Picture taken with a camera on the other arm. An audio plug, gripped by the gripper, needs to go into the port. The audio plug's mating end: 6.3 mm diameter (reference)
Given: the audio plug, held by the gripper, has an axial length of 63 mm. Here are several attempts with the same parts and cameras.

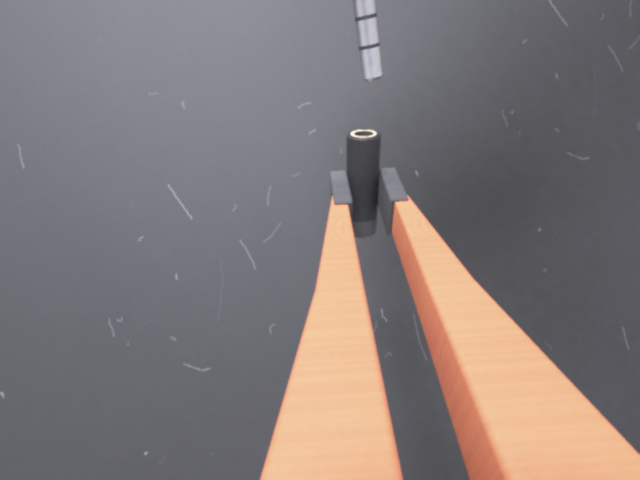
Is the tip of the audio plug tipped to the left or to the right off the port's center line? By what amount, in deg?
Right, 9.0°
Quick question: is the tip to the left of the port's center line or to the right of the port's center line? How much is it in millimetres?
Right, 2 mm
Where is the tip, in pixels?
[372, 79]

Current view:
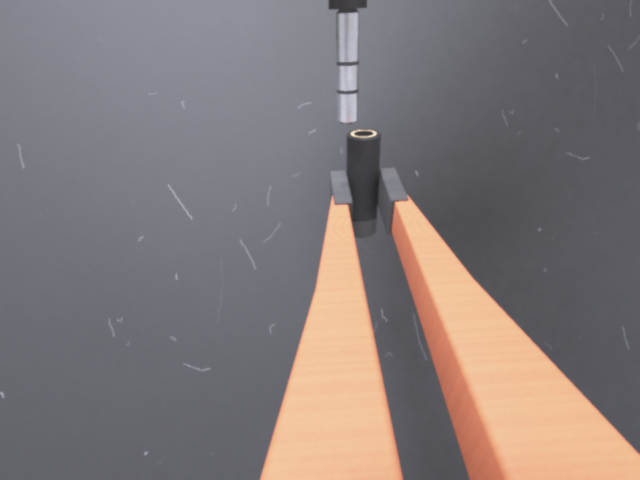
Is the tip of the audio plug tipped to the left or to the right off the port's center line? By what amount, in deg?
0.0°
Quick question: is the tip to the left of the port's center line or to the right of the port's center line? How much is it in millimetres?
Left, 5 mm
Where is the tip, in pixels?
[347, 122]

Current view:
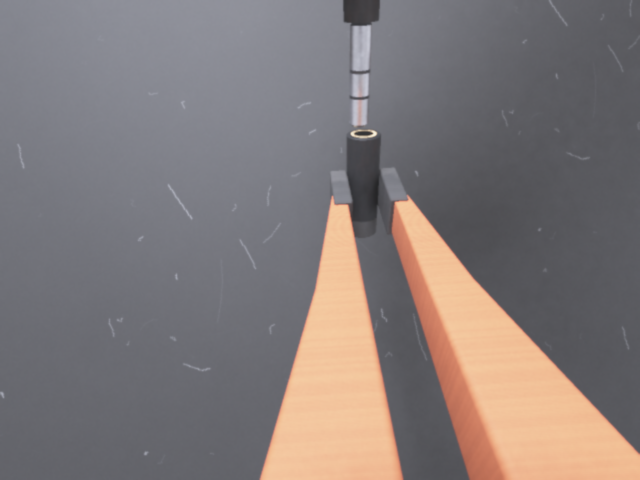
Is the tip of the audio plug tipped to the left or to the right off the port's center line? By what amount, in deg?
Left, 0.4°
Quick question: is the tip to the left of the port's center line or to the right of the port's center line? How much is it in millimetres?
Left, 2 mm
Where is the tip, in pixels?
[358, 125]

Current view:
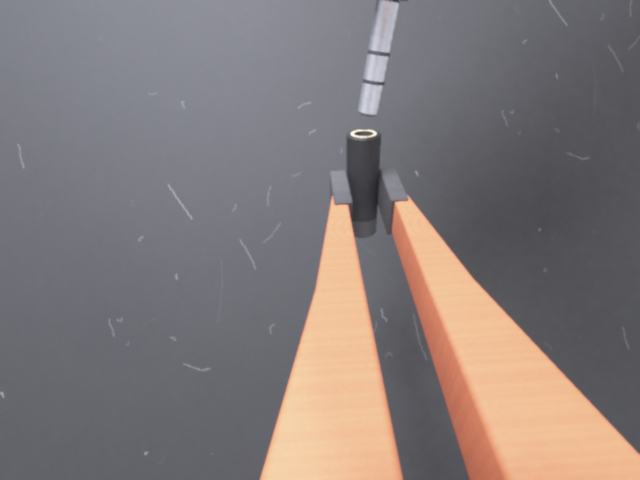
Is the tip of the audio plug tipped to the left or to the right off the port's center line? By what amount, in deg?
Left, 9.1°
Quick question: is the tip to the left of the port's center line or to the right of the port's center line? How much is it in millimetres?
Right, 1 mm
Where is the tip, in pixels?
[367, 115]

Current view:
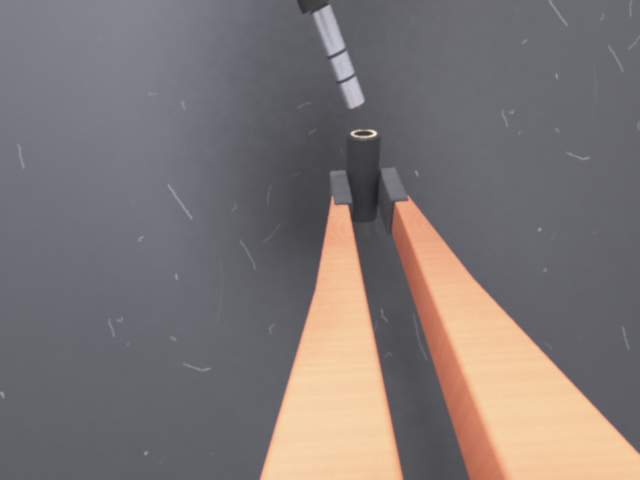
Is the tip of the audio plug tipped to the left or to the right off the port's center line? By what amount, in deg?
Right, 21.5°
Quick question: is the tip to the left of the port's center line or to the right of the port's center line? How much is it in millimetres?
Left, 2 mm
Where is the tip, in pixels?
[356, 106]

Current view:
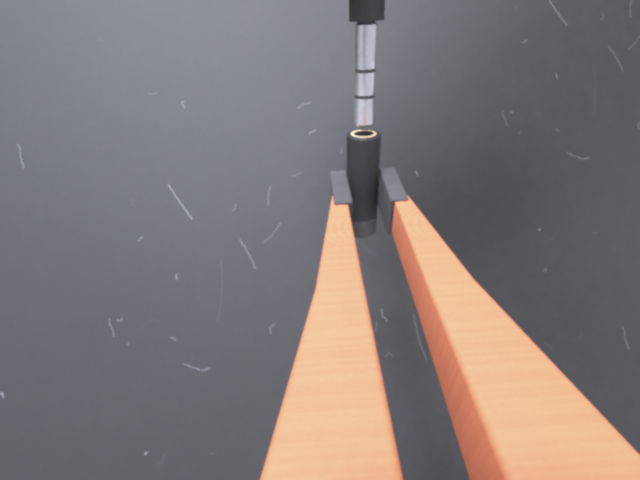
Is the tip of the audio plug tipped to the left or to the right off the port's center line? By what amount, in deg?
0.0°
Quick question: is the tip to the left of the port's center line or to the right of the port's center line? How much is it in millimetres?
0 mm
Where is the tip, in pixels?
[363, 125]

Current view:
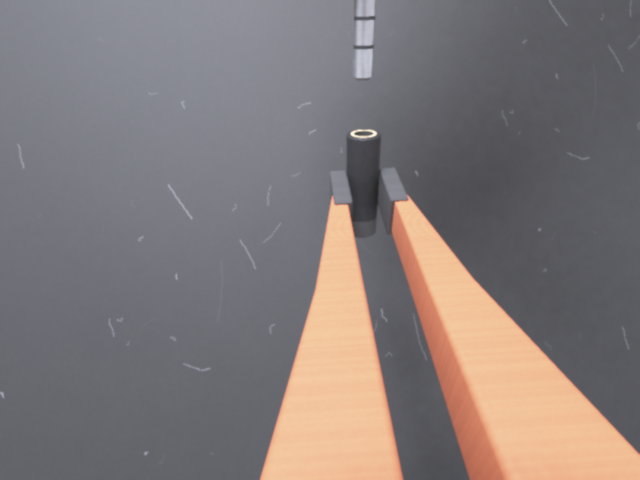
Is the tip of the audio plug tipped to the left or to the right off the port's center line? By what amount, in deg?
Left, 0.6°
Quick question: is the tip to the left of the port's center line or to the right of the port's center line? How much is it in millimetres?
Left, 1 mm
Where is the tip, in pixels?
[362, 79]
